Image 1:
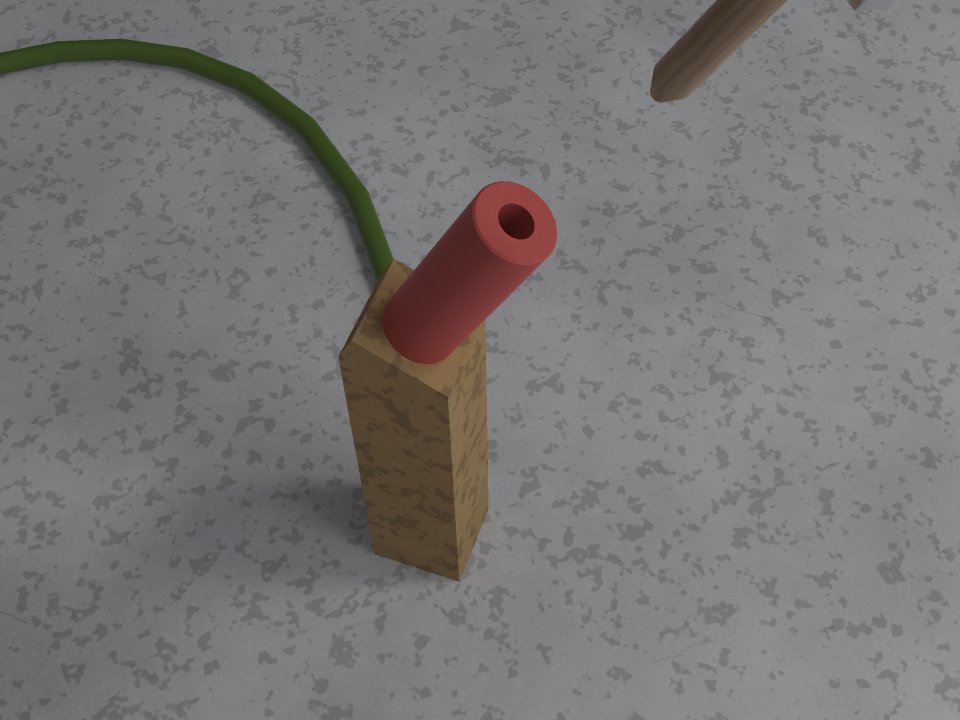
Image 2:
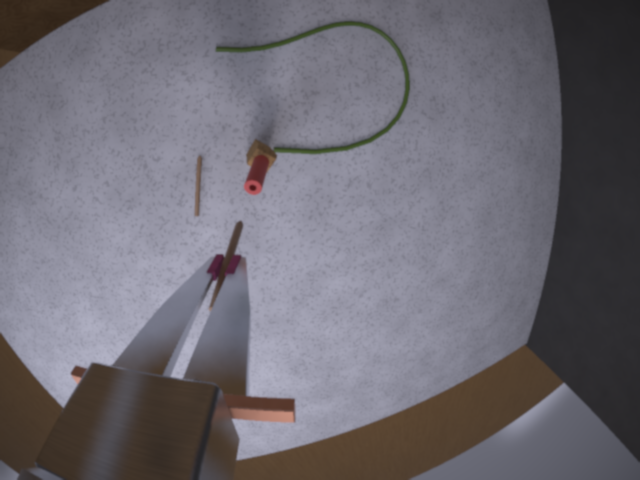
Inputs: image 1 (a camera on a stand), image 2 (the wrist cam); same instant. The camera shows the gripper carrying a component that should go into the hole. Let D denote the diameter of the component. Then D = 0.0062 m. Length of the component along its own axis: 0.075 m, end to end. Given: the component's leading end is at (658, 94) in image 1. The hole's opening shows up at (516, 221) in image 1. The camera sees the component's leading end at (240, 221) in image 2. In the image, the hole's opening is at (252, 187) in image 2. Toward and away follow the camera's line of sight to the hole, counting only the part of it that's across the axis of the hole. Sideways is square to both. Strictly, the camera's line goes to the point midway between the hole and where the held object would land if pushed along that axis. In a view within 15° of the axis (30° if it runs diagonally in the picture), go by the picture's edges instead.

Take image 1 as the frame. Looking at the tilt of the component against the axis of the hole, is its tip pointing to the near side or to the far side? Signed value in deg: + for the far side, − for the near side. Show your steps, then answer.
If it were straight, the component would be seen about 49° from end-on
It's seen about 48° from end-on
Its back end leans 49 - 48 = 1° to the near side, so its tip points to the far side
Final answer: 1
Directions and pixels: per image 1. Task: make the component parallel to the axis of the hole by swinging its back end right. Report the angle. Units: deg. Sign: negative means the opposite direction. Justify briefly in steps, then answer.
Tip at (658, 94)
10 mm back along its center line: (699, 52)
If it were straight, that would be at (699, 50)
The difference has a component of 1.5 px right
At about 7.72 px/mm, that's 1.5 / 7.72 = 0.2 mm
Its back end leans asin(0.2 / 10) = 1° that way, so its tip points left
Final answer: -1
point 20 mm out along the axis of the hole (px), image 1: (575, 156)
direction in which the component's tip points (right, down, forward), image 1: [-0.43, 0.37, 0.83]
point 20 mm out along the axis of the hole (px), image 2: (248, 203)
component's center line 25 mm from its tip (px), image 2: (232, 246)
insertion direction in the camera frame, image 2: [0.02, -0.72, 0.69]
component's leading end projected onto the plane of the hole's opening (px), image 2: (250, 189)
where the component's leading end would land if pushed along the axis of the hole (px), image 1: (528, 232)
